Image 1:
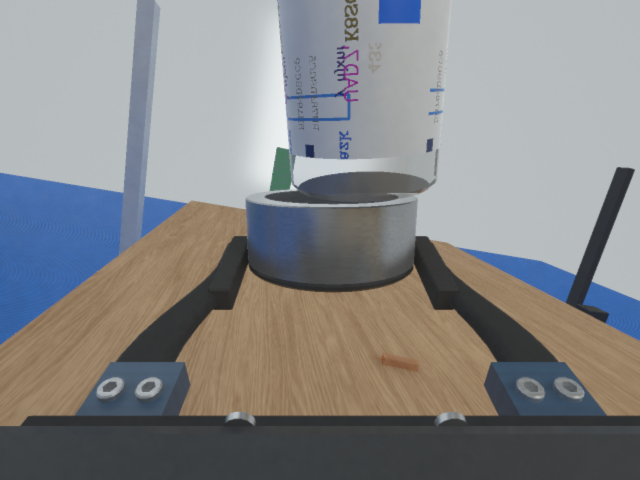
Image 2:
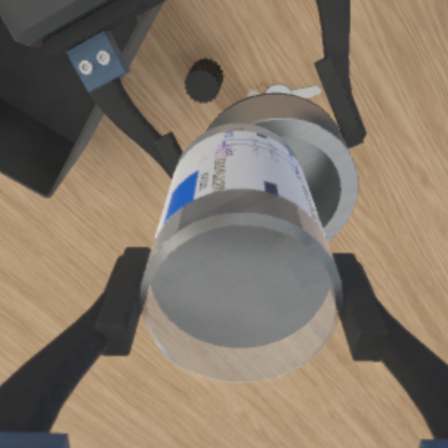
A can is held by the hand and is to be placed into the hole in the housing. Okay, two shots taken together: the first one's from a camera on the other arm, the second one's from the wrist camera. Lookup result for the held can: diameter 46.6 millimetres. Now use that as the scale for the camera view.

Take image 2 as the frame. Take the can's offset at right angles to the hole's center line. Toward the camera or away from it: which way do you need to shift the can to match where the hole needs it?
Away
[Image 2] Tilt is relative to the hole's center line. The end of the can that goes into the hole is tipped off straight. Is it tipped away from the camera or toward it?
away
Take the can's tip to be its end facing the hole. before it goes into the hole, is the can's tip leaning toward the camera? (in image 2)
no
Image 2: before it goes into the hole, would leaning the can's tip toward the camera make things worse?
no
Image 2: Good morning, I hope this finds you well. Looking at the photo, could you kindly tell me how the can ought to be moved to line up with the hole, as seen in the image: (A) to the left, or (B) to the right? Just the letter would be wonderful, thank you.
B
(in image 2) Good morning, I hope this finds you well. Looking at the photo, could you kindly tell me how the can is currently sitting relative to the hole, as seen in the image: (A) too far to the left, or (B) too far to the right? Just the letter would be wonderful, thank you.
A
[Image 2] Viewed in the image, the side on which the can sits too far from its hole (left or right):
Left
